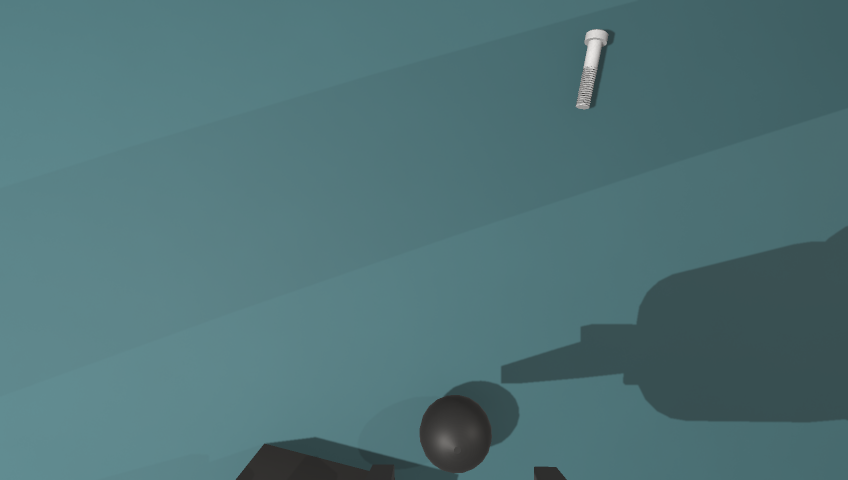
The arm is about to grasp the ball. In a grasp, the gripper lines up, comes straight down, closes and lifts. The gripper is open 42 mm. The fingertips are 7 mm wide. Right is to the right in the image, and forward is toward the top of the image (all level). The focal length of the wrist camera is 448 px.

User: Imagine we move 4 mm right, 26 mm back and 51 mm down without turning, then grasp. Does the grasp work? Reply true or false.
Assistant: false

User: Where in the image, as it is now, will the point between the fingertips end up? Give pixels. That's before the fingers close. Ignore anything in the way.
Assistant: [464, 471]

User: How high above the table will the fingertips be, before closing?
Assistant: 17 mm

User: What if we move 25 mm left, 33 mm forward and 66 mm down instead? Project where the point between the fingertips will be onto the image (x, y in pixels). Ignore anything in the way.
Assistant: [397, 322]

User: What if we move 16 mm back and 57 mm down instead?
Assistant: [454, 440]
